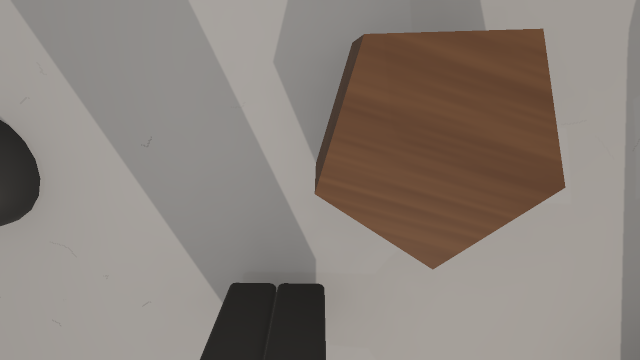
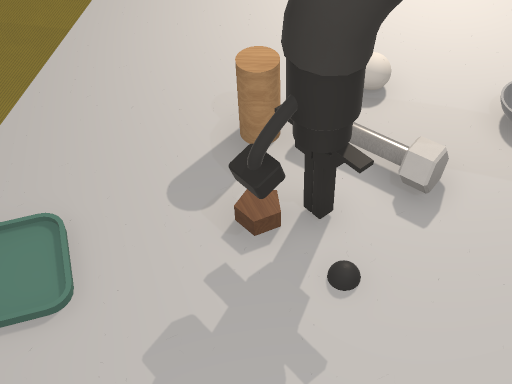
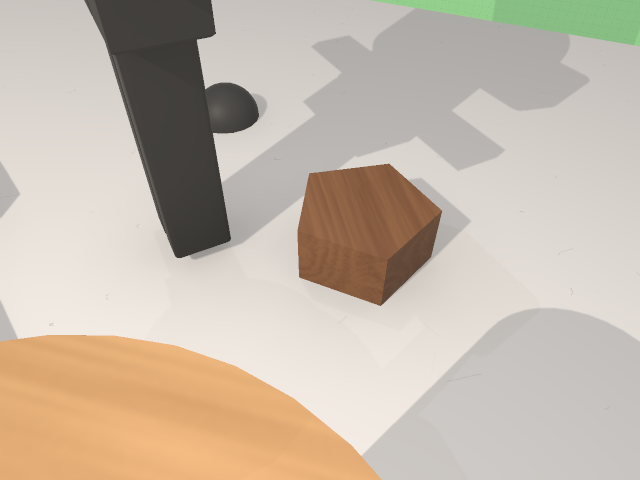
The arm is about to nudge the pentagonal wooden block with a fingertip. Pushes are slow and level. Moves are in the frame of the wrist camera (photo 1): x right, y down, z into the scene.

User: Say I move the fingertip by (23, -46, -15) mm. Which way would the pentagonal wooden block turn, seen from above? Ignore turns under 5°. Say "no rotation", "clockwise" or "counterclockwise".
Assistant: clockwise
